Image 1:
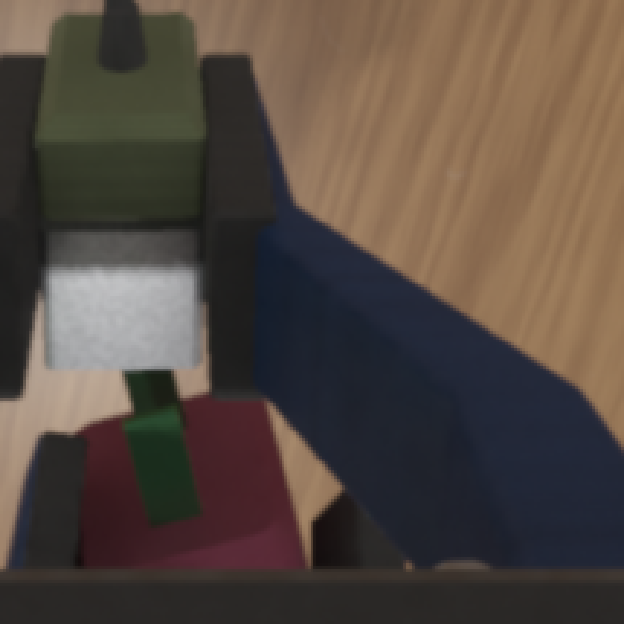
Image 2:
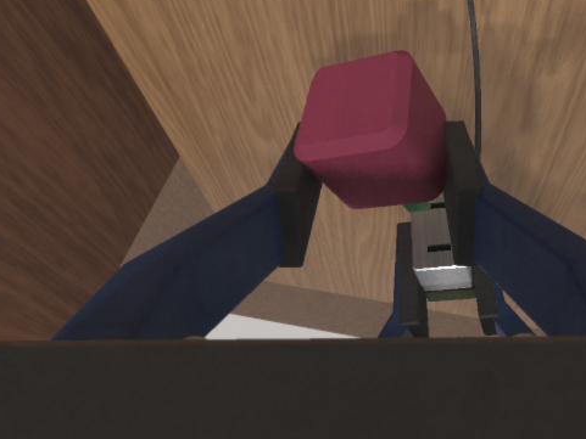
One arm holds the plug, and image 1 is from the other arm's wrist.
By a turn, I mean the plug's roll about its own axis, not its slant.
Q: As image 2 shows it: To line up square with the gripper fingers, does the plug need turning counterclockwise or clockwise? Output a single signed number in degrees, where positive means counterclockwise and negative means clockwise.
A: 6

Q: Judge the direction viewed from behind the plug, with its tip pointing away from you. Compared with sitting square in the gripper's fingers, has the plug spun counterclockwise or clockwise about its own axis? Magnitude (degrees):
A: clockwise, 6°

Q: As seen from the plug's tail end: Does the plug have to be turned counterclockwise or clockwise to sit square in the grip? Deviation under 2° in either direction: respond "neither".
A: counterclockwise
